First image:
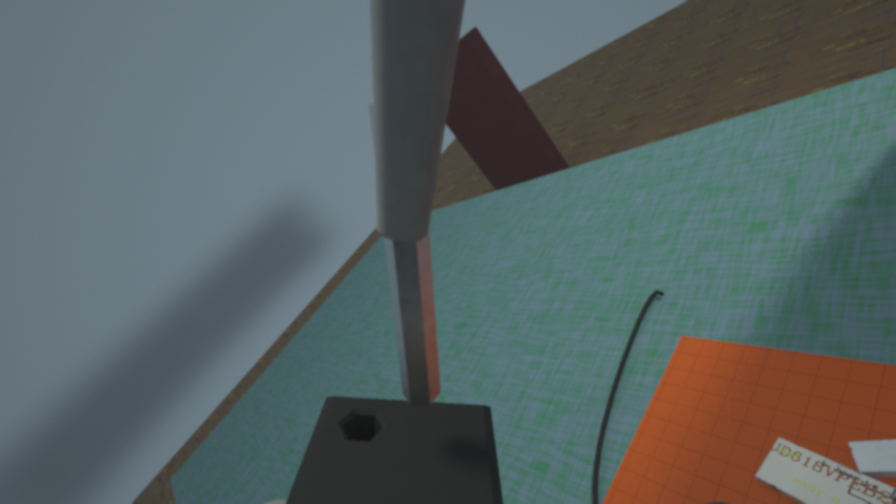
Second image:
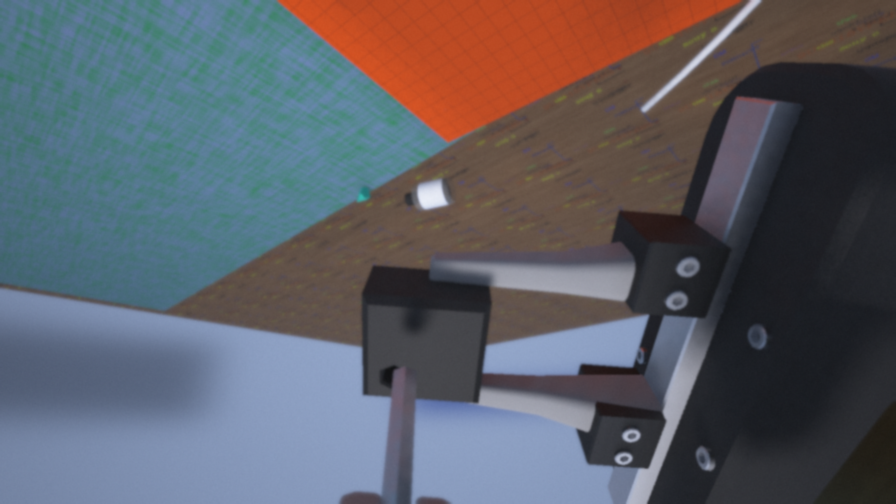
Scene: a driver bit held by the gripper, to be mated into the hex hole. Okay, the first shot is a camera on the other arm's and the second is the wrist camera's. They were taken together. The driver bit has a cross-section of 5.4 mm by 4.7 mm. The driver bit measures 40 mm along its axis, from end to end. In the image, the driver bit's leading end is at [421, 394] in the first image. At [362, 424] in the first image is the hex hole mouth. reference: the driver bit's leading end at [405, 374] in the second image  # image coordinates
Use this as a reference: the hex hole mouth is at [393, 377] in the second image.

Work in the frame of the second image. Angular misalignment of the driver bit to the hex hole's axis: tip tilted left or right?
left

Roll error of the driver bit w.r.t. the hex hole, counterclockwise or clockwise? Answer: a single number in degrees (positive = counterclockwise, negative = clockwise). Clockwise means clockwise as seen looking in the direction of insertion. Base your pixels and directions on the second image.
-1

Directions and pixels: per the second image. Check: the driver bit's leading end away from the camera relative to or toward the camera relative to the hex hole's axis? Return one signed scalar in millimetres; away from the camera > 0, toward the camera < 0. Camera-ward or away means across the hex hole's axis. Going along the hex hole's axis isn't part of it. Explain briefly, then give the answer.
The second image: tip at [405, 374], hex hole at [393, 377]
The first image: tip at [421, 394], hex hole at [362, 424]
Let g be the gap along the axis, d the offset away from the second image's camera, and s the offset to the right in the second image
s ≈ 2.4 mm
In the second image it looks -1.1 mm out along the axis: 0.66 g + 0.75 d - 0.01 s = -1.1
In the first image it looks 8.3 mm across the axis (right is positive): -0.96 d - 0.29 s = 8.3
Solving: g = 9.0 mm, d = -9.4 mm
Final answer: -9.4

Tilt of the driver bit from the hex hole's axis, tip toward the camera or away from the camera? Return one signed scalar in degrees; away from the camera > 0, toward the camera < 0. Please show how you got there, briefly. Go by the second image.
If it were straight, the driver bit would be seen about 40° from end-on
It's seen about 47° from end-on
Its back end leans 47 - 40 = 7° away from the camera, so its tip points toward the camera
Final answer: -7

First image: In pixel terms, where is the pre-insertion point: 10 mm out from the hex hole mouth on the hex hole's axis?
[362, 371]

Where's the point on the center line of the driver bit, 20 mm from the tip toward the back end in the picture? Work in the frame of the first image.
[410, 270]

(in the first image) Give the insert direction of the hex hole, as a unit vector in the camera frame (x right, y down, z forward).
[-0.07, 0.93, 0.36]

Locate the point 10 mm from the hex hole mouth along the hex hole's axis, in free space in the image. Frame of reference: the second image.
[387, 408]

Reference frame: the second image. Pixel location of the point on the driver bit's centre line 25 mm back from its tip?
[396, 493]

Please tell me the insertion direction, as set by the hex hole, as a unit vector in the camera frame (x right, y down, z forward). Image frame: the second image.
[0.02, -0.41, 0.91]

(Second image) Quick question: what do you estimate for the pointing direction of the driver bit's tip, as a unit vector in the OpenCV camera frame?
[-0.03, -0.52, 0.85]

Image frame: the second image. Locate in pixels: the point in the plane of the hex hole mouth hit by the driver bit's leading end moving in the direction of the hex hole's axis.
[409, 347]

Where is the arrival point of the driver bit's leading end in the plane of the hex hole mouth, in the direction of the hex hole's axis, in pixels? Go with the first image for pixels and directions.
[418, 444]

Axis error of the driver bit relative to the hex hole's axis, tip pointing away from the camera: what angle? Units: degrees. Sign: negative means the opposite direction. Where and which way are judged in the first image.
3
